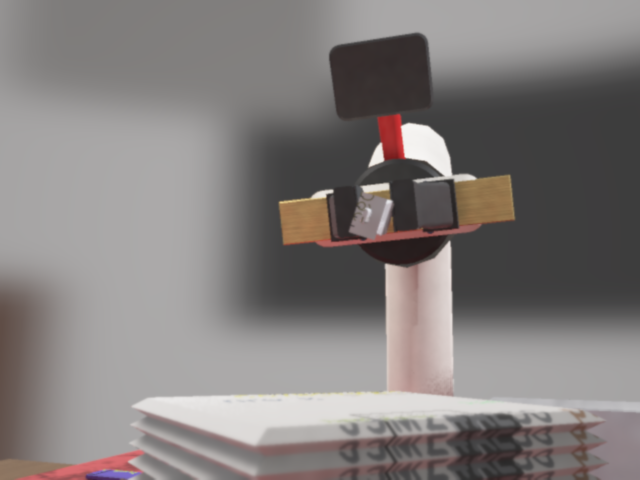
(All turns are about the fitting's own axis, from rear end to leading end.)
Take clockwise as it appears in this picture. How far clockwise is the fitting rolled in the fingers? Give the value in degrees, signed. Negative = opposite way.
23.9
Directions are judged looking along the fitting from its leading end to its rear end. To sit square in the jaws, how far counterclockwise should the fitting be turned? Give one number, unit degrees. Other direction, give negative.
23.9
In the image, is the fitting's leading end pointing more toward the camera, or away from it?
toward
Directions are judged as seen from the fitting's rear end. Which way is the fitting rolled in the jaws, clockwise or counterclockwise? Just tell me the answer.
counterclockwise
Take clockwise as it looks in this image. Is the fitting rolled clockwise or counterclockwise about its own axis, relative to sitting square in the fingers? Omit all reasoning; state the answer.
clockwise
